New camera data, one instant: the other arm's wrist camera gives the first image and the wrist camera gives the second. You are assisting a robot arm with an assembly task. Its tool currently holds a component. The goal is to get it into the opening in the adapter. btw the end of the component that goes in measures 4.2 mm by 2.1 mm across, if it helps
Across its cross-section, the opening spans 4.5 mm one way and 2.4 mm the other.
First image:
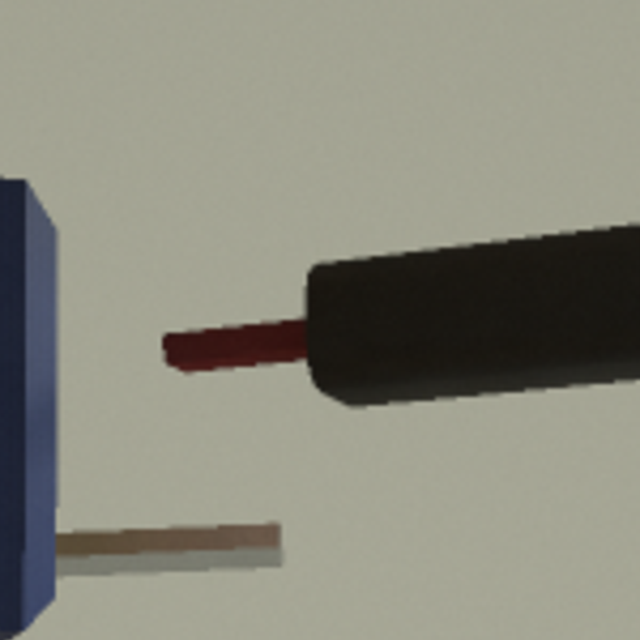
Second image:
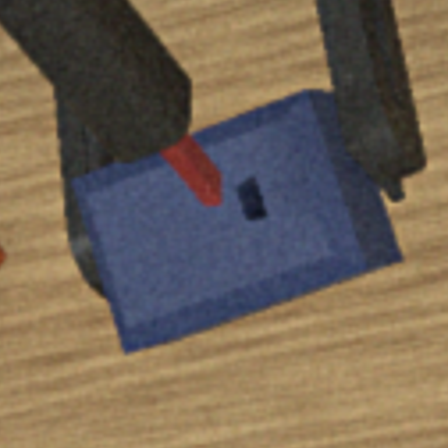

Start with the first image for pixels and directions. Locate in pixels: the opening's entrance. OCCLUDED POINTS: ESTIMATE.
[41, 349]
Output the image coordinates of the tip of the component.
[175, 354]
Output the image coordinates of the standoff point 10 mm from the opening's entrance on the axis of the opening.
[182, 359]
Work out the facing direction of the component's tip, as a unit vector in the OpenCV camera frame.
[-0.92, 0.03, 0.39]
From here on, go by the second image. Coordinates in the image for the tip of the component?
[214, 192]
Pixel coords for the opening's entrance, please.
[250, 199]
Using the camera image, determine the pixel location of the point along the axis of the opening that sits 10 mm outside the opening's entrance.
[214, 202]
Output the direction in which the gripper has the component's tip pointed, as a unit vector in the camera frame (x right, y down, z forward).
[0.47, 0.68, 0.56]
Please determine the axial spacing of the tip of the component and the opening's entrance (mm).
9.2 mm
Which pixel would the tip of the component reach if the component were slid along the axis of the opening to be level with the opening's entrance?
[247, 190]
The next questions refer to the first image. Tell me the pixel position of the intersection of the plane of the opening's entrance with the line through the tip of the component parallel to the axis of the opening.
[43, 346]
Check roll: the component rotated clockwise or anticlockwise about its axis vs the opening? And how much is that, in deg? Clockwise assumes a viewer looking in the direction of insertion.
0°
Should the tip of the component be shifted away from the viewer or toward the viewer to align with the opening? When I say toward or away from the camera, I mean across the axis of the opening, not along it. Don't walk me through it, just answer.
away
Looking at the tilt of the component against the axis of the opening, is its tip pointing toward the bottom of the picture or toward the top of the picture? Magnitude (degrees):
down, 9°
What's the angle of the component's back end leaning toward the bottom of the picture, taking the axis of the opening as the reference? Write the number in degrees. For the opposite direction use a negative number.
-9
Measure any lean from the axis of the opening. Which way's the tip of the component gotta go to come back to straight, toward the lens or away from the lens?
Toward
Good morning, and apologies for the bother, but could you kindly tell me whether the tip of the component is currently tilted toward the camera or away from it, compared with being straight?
Away
